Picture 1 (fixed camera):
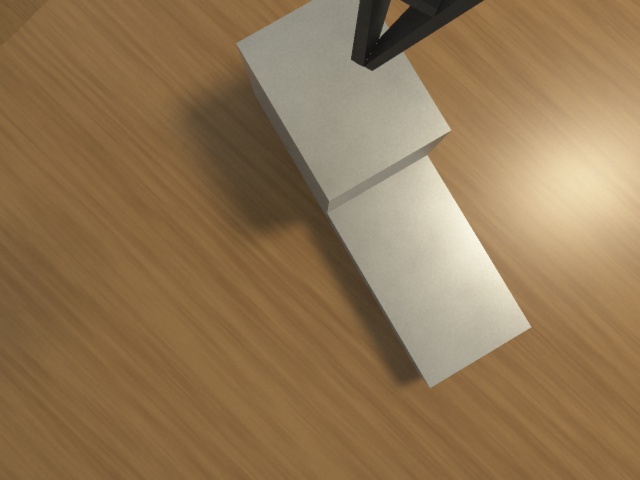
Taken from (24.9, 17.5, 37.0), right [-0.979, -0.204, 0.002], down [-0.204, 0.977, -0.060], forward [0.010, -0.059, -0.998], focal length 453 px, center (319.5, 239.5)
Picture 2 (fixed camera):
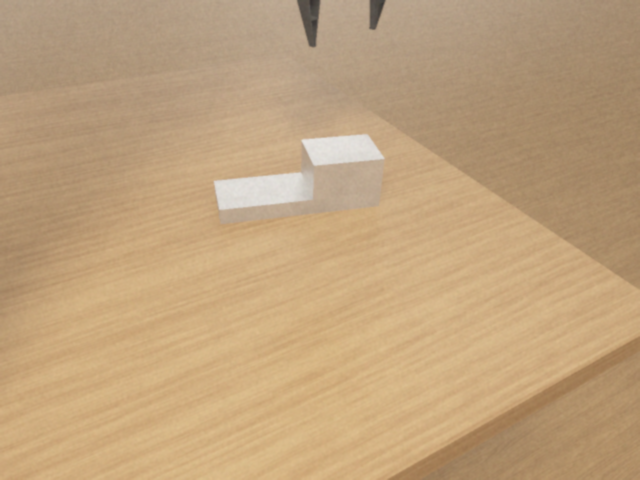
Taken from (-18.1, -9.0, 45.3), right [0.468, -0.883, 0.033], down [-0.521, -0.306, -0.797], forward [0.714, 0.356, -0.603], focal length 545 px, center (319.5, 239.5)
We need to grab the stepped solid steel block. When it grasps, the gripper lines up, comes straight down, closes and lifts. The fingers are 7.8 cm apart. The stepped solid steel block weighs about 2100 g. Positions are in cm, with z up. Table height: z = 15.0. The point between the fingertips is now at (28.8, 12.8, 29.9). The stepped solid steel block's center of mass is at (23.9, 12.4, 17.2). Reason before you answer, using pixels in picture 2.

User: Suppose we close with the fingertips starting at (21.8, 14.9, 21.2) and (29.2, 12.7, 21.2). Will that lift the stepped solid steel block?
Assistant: Open fingertips: (285, 146) and (341, 122)
Their height above the table: 6.2 cm
Way in: clear.
Between the pads: nothing. They close 0.8 cm short of it.
Answer: No
